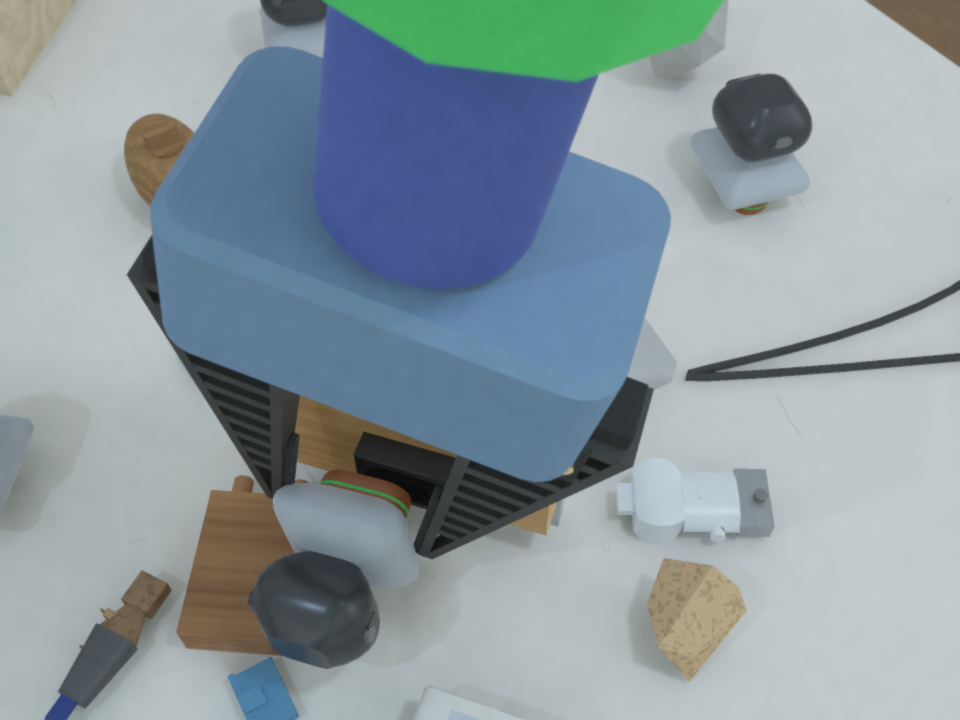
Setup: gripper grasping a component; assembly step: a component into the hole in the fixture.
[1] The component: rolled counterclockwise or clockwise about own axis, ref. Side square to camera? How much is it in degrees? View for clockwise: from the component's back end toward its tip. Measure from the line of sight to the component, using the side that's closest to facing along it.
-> counterclockwise, 19°
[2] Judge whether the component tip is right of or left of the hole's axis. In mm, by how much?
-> left, 12.3 mm
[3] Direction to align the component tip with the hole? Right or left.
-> right
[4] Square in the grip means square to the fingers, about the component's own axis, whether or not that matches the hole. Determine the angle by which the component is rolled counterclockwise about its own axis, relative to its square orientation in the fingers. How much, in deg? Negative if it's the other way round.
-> +16
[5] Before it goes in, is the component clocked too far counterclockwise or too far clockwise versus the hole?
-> counterclockwise
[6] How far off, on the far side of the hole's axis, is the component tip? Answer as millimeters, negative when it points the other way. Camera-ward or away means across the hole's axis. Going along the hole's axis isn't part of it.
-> +3.7
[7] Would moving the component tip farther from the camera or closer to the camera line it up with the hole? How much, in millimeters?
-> closer, 3.7 mm
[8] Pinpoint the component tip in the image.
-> [368, 487]
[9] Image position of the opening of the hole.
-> [410, 489]
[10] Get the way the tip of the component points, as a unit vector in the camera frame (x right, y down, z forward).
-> [0.30, -0.79, 0.53]
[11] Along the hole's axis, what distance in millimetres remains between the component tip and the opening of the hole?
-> 3.3 mm
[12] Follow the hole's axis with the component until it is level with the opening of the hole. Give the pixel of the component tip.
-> [372, 478]
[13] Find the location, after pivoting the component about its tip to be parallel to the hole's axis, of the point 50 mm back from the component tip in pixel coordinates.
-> [305, 633]
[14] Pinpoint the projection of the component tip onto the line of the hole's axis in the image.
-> [406, 497]
